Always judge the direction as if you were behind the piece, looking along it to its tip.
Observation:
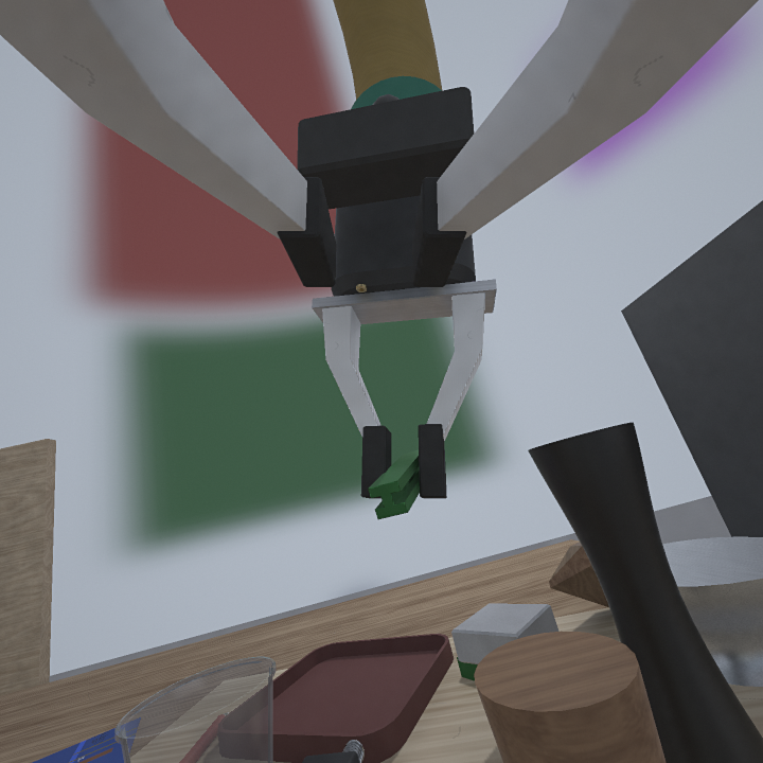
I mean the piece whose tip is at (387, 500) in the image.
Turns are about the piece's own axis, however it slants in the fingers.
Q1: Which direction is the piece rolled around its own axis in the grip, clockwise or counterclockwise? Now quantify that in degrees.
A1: 15 degrees clockwise
